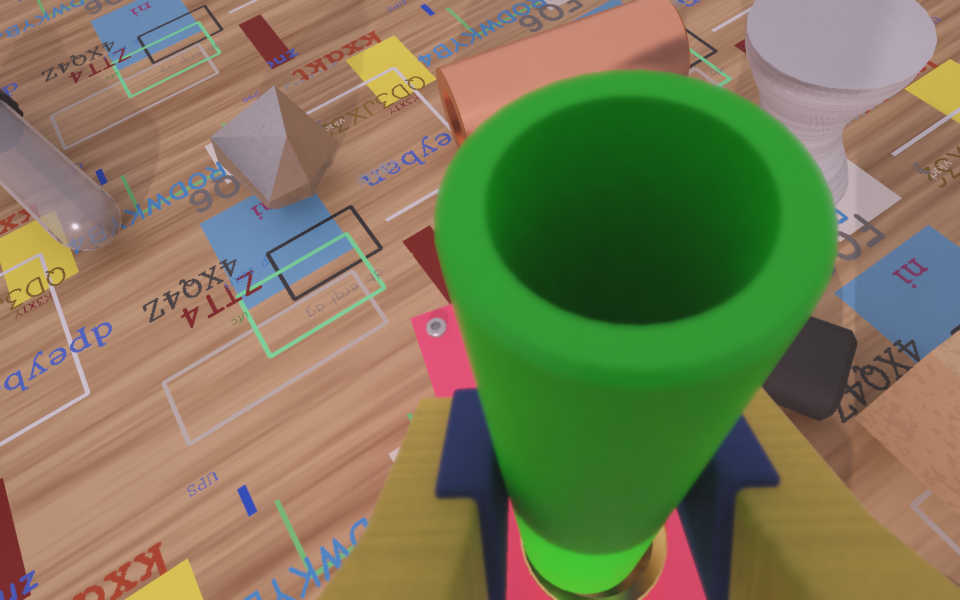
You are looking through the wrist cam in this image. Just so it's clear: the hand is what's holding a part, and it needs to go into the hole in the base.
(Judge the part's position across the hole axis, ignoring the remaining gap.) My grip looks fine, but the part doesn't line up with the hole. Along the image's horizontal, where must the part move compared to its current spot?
To the right of it.
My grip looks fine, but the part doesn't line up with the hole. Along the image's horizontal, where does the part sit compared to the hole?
To the left of it.
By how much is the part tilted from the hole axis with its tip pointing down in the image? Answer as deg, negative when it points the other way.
0
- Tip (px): (581, 527)
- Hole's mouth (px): (592, 533)
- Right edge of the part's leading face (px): (643, 526)
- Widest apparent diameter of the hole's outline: 125 px
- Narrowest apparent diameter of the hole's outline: 116 px
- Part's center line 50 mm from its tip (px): (592, 449)
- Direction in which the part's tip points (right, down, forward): [0.11, 0.50, 0.86]
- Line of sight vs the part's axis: 11°
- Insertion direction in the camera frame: [0.11, 0.50, 0.86]
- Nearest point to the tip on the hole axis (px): (594, 525)
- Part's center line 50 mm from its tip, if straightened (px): (592, 449)
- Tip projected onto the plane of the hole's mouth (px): (580, 535)
